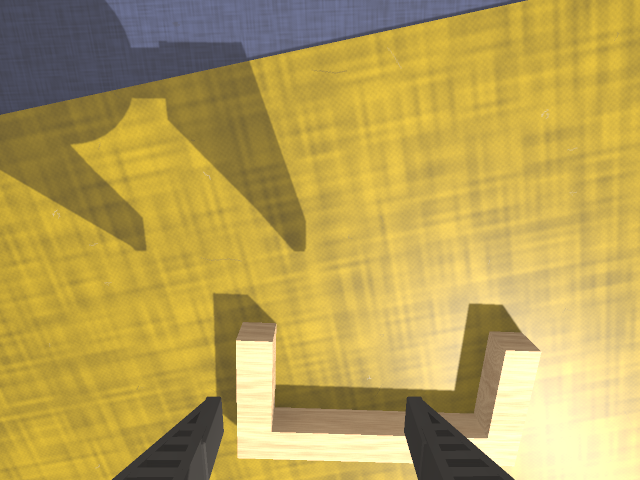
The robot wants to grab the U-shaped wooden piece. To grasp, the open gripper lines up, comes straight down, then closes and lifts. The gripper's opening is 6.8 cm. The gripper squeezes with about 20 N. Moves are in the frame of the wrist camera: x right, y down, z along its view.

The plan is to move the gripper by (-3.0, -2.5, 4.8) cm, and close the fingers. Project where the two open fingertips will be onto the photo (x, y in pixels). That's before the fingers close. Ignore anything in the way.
(187, 320) and (324, 321)

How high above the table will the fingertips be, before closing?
0.5 cm

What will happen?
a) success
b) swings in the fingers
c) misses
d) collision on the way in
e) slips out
a
